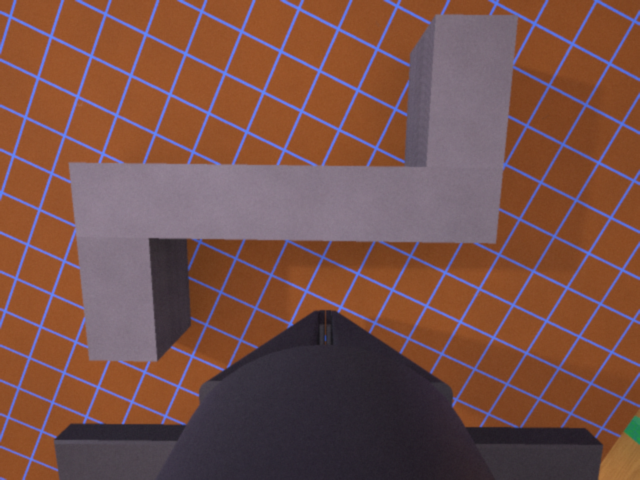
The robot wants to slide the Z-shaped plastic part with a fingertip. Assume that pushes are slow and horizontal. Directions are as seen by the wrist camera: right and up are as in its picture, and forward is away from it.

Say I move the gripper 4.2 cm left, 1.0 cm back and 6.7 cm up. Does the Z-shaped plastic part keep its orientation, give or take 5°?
No

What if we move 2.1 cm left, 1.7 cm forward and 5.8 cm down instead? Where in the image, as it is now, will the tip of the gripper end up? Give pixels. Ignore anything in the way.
(281, 436)
